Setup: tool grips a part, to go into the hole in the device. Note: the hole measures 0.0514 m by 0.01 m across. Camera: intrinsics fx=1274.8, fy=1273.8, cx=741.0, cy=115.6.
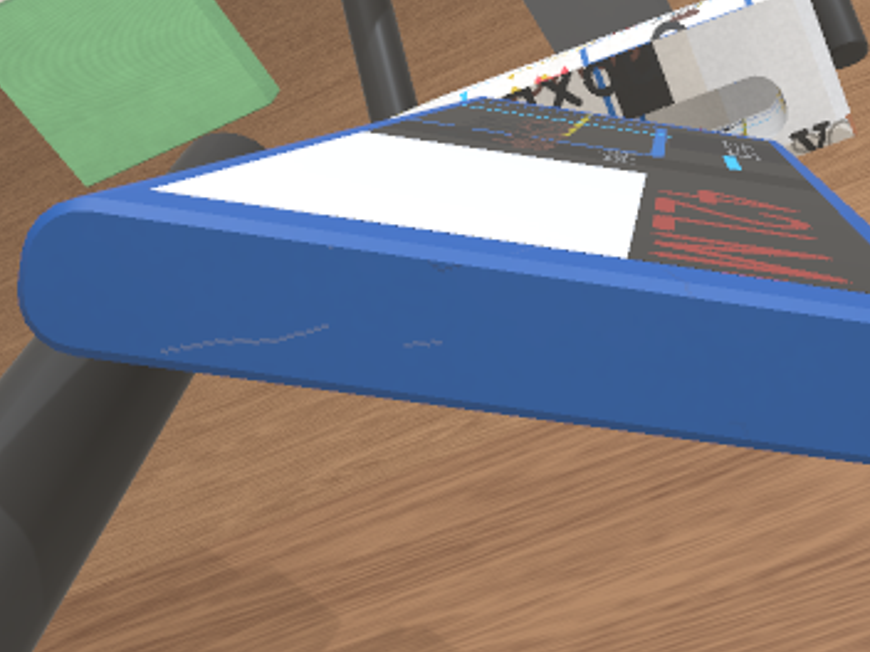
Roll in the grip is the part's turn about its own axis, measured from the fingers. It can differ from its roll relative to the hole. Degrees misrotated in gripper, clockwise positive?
+8°
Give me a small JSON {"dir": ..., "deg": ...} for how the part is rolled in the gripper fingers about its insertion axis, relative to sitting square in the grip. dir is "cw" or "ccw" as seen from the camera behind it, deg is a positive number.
{"dir": "cw", "deg": 8}
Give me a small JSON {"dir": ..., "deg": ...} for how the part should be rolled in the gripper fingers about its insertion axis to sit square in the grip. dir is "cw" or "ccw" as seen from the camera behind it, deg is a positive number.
{"dir": "ccw", "deg": 8}
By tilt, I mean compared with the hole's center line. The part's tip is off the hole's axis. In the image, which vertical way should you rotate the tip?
Up
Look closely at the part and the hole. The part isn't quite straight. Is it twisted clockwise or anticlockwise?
clockwise
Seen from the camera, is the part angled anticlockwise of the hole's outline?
No
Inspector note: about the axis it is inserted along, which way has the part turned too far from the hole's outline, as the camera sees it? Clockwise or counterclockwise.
clockwise
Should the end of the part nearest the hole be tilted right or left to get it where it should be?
right
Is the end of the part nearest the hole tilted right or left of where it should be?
left
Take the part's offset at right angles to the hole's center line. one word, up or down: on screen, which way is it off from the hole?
up
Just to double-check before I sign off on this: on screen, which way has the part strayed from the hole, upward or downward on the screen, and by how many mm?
Upward, 2 mm
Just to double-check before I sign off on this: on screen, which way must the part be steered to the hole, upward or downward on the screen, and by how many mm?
Downward, 2 mm
